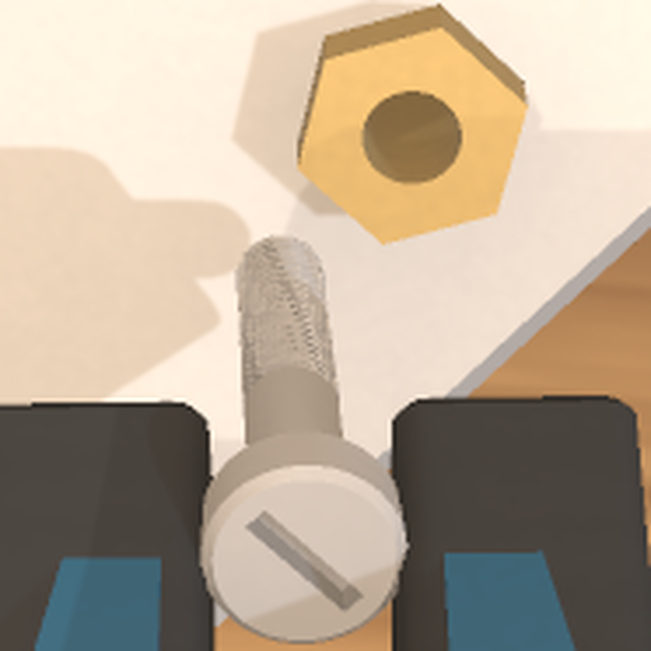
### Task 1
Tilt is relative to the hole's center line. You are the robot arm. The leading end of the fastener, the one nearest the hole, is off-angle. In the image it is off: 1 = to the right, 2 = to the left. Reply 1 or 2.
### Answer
2

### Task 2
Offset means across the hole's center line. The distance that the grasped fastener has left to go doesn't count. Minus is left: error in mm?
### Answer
-6 mm

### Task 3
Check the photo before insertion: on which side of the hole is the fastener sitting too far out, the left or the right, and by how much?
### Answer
The left, 6 mm

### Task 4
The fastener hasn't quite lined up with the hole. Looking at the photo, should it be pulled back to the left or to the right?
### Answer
It should be pulled back to the right.

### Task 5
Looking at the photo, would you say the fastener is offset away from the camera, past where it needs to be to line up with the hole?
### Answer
Yes

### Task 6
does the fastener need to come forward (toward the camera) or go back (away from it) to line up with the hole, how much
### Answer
forward, 6 mm

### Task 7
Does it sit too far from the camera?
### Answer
Yes.
